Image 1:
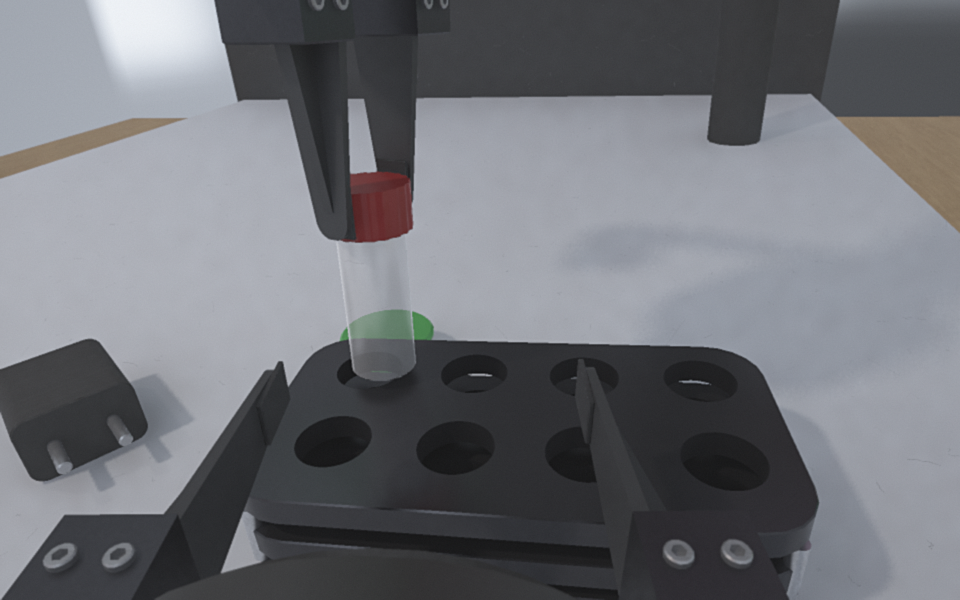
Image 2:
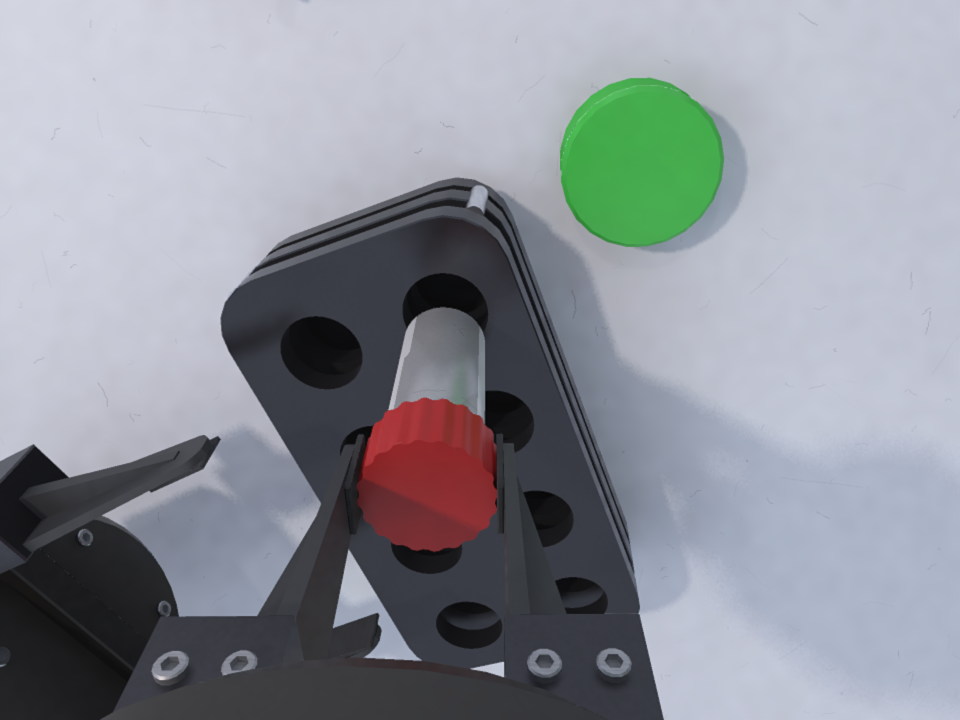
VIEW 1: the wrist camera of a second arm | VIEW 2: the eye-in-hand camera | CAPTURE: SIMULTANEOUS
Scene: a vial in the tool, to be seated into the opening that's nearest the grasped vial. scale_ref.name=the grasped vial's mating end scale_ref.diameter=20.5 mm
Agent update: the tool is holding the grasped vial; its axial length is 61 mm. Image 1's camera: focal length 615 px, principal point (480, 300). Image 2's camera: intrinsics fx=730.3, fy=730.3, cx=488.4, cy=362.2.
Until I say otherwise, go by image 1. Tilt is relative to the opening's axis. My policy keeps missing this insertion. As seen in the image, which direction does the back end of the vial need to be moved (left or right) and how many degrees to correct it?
Left, 2 degrees

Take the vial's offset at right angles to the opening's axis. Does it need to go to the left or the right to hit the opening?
left

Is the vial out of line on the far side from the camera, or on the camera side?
On the camera side, 4.4 mm.

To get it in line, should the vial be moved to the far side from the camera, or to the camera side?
To the far side from the camera, 4.4 mm.

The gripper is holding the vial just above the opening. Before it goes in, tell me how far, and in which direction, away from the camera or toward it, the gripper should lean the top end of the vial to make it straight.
2 degrees, toward the camera

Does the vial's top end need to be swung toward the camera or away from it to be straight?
The top end needs to be swung toward the camera.
